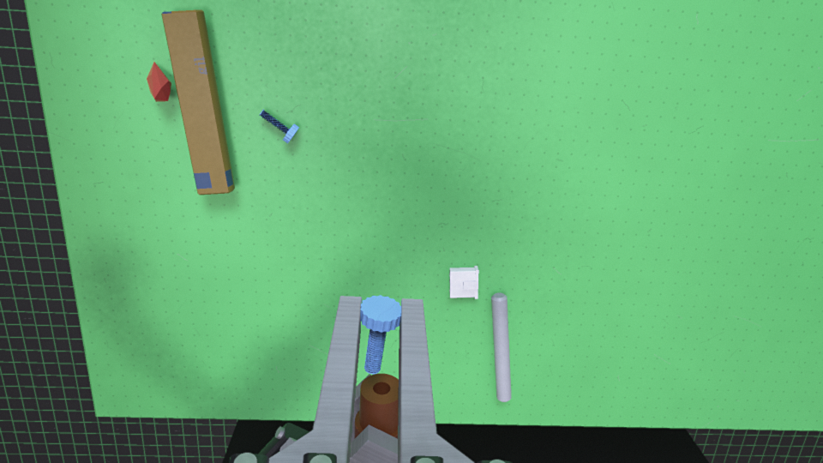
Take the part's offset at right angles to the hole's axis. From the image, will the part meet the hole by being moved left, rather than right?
No
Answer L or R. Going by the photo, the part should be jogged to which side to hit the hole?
R
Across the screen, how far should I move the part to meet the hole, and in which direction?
3 mm to the right
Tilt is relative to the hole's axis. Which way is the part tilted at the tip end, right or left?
Left
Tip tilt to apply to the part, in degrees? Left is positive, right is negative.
-5°
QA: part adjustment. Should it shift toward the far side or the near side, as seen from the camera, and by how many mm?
Far side, 5 mm
